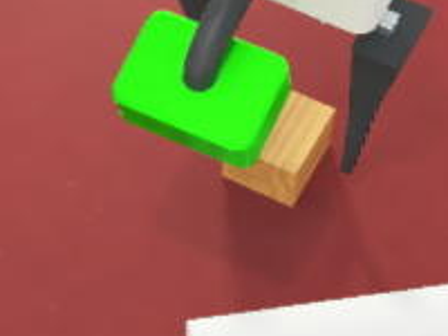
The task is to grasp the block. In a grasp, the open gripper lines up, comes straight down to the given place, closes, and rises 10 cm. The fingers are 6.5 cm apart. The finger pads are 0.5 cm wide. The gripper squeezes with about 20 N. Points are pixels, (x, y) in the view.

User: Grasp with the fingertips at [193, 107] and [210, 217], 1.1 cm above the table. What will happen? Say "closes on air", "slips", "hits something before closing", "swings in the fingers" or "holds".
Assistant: closes on air
